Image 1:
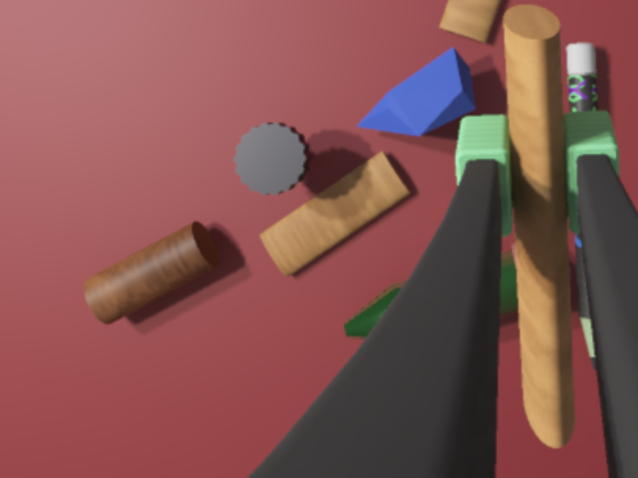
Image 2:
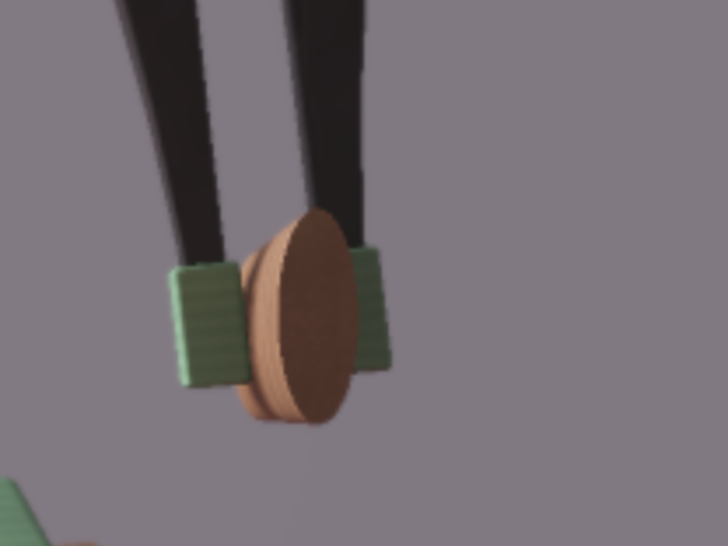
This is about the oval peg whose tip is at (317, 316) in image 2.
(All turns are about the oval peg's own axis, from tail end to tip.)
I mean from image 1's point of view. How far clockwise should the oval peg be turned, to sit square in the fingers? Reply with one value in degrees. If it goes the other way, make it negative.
6

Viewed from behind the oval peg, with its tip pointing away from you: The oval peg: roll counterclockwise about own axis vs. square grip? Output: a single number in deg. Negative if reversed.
6

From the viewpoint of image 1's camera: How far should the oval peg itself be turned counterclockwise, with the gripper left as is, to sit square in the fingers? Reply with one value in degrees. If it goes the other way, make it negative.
-6

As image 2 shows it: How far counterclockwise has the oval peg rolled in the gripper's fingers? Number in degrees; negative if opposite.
-6
